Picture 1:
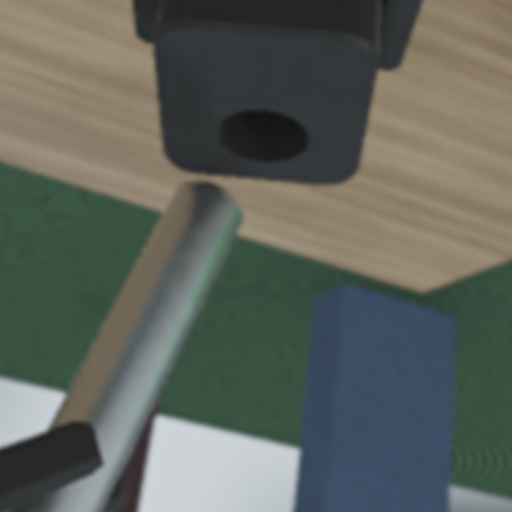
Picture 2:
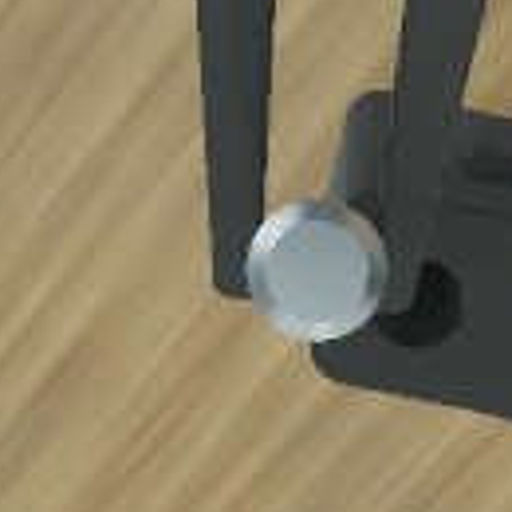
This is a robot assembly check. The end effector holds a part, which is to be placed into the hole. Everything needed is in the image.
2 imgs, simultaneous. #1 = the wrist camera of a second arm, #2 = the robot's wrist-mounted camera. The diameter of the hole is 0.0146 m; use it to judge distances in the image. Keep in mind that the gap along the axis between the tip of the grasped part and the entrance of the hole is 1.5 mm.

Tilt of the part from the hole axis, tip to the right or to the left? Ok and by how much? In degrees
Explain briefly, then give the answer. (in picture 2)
Tip at (316, 237)
50 mm back along its center line: (316, 253)
If it were straight, that would be at (301, 389)
The difference has a component of 16.1 px to the right
At about 9.01 px/mm, that's 16.1 / 9.01 = 1.8 mm
Its back end leans asin(1.8 / 50) = 2° that way, so its tip points to the left
Answer: 2° left
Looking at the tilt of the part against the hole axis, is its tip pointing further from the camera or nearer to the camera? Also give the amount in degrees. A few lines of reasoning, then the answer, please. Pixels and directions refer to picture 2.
If it were straight, the part would be seen about 20° from end-on
It's seen about 2° from end-on
Its back end leans 20 - 2 = 18° nearer to the camera, so its tip points further from the camera
Answer: 18° further
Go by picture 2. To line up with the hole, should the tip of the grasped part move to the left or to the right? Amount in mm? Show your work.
Tip at (316, 237), hole at (417, 304)
Gap along the axis ≈ 1.5 mm
Pushed straight in, it lands at (316, 233)
Its miss has a component of 100.3 px to the left
Scale that way ≈ 6.83 px/mm
Offset = 100.3 / 6.83 = 14.7 mm
Answer: 14.7 mm right
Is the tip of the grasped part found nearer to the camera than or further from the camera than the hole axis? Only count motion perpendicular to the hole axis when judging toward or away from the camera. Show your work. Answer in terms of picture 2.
Picture 2: tip at (316, 237), hole at (417, 304)
Picture 1: tip at (214, 195), hole at (263, 136)
Let g be the gap along the axis, d the offset away from picture 2's camera, and s the offset to the right in picture 2
s ≈ -14.7 mm
In picture 2 it looks -10.8 mm out along the axis: 0.39 g + 0.92 d + 0.08 s = -10.8
In picture 1 it looks 10.6 mm out along the axis: 0.84 g - 0.14 d - 0.53 s = 10.6
Solving: g = 1.5 mm, d = -11.1 mm
Answer: Nearer
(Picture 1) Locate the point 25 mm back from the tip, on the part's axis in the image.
(146, 328)
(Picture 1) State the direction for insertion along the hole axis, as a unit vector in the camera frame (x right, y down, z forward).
[0.09, -0.77, 0.63]
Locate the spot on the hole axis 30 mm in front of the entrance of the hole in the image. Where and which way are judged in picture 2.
(424, 394)
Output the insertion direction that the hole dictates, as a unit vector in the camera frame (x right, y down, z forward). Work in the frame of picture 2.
[0.03, -0.39, 0.92]
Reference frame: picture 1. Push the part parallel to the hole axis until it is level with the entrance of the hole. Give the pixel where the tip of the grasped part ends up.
(215, 187)
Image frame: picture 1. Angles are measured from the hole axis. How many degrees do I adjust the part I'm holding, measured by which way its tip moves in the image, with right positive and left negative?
-18°
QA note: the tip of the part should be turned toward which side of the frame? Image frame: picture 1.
Left
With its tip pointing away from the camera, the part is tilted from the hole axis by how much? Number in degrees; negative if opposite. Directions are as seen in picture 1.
-3
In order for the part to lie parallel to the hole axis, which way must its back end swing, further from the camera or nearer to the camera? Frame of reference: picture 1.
Nearer
